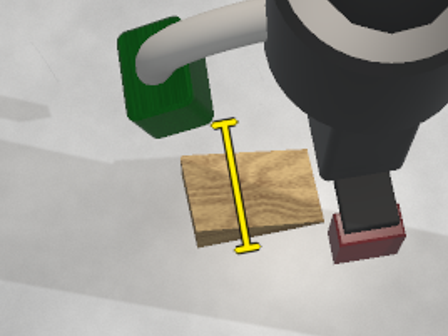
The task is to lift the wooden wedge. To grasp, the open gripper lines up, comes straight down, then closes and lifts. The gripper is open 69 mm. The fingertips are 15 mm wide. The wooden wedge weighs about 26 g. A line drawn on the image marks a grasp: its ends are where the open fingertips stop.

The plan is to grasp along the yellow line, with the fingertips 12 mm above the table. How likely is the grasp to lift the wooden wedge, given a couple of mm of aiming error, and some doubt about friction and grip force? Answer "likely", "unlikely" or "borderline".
likely
